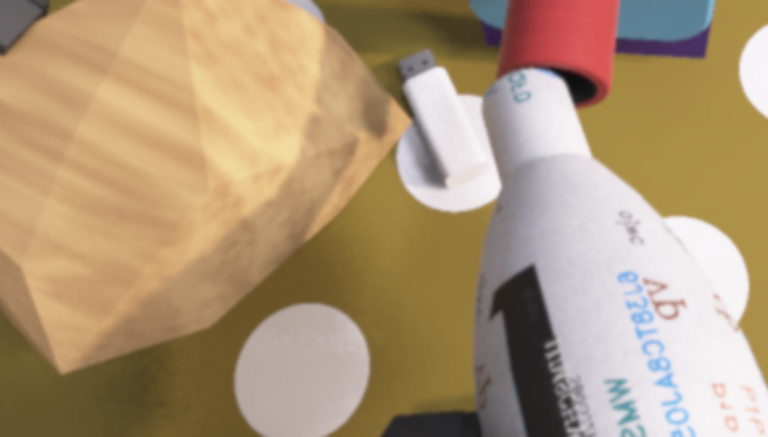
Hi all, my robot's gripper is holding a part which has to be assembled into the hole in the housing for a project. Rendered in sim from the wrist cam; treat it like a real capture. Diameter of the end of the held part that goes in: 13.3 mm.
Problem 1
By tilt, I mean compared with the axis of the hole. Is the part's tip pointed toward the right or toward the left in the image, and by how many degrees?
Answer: Toward the left, 19°
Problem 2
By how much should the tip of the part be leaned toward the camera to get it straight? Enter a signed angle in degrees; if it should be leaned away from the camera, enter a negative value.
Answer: 21°
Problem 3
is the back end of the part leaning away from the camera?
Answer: no
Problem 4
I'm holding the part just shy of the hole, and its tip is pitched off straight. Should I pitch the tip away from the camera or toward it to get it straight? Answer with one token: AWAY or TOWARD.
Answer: TOWARD
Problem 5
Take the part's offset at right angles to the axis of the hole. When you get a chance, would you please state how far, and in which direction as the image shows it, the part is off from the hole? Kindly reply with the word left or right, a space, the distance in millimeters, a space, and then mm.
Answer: left 4 mm
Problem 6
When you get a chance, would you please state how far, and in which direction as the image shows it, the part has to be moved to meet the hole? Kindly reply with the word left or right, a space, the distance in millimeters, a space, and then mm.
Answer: right 4 mm
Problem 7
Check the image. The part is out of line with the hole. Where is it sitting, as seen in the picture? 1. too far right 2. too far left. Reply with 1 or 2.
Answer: 2
